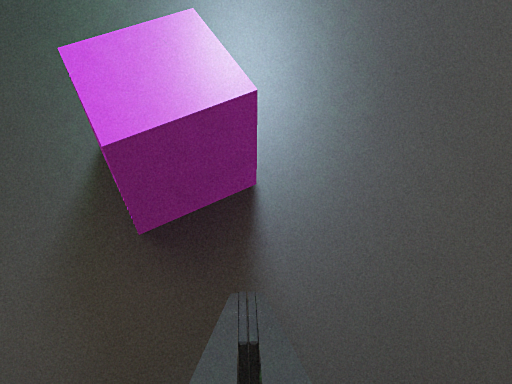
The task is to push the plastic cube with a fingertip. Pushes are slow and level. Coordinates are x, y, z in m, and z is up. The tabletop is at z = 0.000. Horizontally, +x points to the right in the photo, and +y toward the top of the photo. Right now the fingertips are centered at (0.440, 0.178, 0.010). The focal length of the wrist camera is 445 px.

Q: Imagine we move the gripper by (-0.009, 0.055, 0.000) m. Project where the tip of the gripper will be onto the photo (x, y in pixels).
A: (223, 162)

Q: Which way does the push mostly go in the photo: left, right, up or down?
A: up

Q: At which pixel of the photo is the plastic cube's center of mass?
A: (165, 121)

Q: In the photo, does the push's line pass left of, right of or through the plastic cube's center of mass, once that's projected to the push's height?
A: Right of it

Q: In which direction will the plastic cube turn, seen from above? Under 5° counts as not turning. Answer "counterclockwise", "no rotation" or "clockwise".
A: counterclockwise
